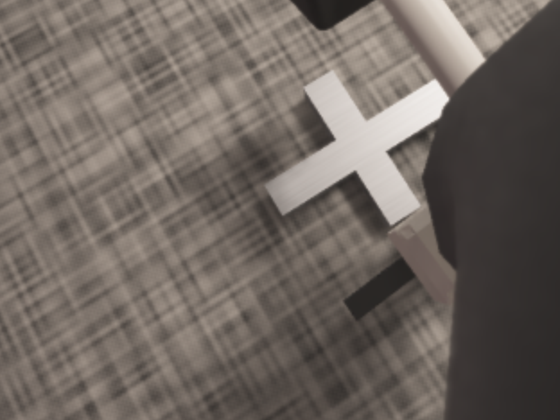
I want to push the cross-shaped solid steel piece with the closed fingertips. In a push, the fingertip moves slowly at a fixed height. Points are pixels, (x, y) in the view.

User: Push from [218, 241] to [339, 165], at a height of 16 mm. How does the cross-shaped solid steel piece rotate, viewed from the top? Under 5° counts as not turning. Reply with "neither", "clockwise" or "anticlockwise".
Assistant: neither

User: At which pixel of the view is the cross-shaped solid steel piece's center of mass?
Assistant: [359, 149]

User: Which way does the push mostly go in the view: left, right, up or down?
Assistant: right
